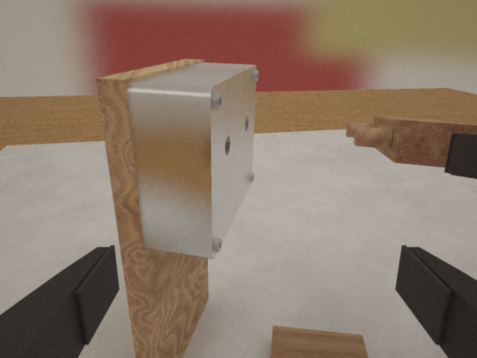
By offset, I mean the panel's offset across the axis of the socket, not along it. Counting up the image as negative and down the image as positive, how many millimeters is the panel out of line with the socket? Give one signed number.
-4.8 mm
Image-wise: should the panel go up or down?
Down
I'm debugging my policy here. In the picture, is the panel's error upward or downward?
Upward
